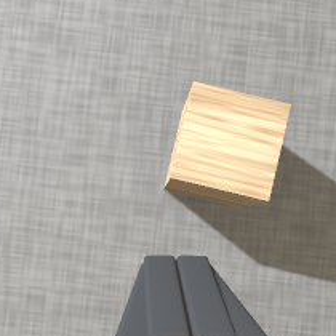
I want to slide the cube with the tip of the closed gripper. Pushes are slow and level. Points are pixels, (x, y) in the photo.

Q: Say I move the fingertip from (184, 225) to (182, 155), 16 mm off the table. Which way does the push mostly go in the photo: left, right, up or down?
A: up

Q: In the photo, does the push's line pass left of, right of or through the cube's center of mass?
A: Left of it

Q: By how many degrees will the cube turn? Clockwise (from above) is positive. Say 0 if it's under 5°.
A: 32
